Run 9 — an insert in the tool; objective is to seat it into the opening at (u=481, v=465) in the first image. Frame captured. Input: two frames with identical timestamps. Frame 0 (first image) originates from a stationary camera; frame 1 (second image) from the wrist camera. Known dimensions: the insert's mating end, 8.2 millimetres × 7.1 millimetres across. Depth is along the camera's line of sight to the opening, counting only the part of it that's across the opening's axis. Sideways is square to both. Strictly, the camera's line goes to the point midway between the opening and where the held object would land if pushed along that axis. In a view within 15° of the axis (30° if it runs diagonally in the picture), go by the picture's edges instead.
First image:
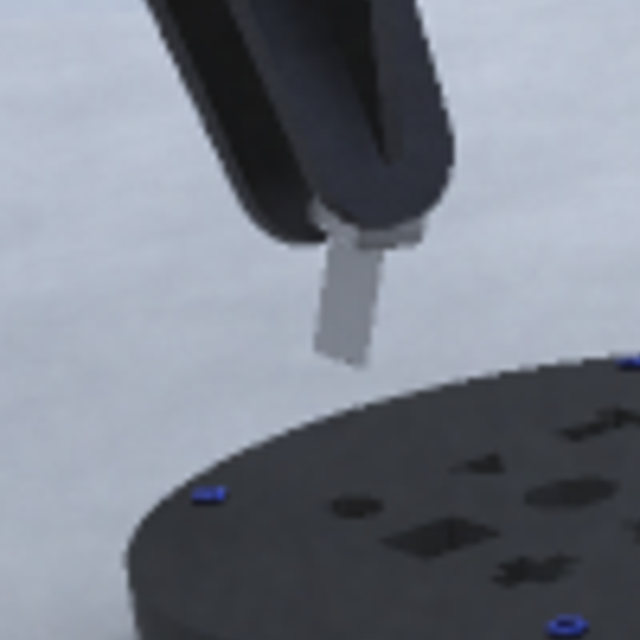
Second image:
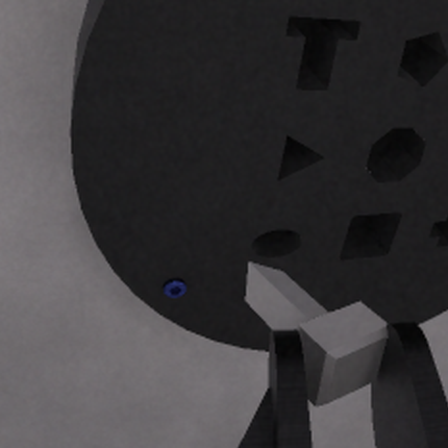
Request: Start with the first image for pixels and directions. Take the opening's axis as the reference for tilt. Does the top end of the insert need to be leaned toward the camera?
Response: No

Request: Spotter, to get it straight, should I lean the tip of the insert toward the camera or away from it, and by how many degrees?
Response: Toward the camera, 9°

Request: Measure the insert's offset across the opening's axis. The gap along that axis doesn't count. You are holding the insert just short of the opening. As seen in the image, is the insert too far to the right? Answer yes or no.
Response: No

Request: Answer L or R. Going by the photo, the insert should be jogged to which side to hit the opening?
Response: R

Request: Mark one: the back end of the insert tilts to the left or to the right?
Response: right

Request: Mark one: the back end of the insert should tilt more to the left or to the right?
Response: left

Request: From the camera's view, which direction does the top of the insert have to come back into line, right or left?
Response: Left
